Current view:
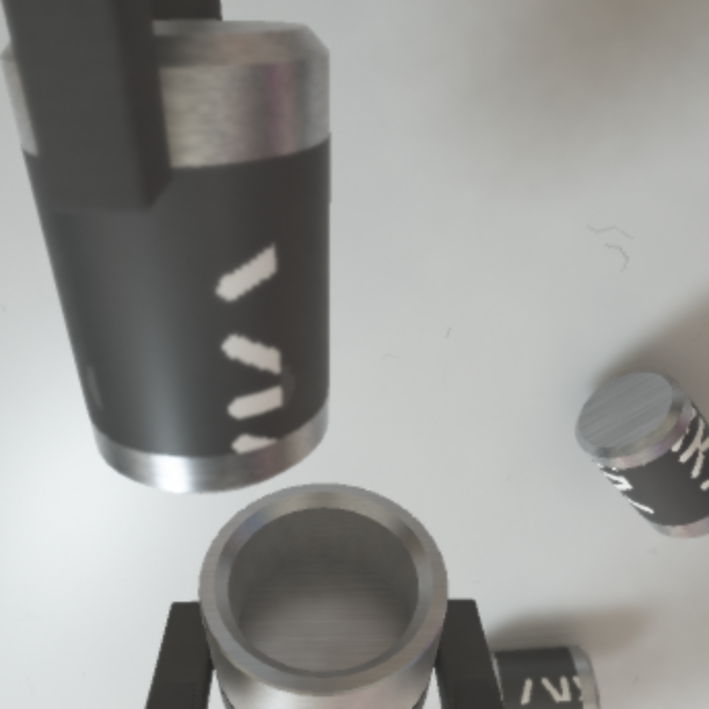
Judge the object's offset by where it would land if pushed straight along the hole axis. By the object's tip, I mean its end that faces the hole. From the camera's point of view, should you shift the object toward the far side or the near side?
The near side

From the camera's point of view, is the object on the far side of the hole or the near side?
The far side

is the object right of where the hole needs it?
no

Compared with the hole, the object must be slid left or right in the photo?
Right

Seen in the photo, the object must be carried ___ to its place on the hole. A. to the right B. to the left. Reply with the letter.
A

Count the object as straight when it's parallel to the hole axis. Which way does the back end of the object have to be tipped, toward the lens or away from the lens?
Toward the lens

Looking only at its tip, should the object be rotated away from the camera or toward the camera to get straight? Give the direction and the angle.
Away from the camera, 8°

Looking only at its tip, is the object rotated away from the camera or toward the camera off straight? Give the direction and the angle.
Toward the camera, 8°
